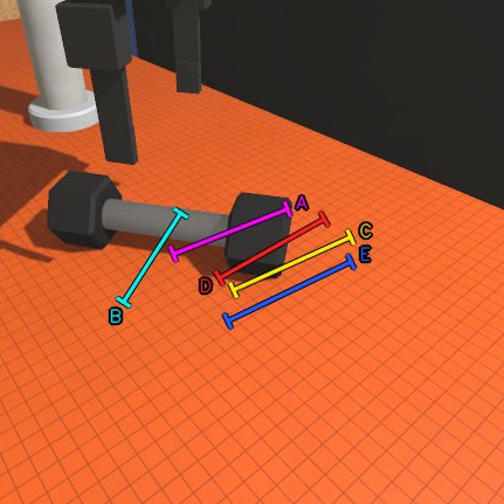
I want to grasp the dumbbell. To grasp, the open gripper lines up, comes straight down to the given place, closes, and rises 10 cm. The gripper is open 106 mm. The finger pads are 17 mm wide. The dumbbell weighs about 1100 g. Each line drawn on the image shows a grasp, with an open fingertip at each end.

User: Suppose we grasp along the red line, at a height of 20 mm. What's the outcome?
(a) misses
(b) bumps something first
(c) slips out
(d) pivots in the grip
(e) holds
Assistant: c
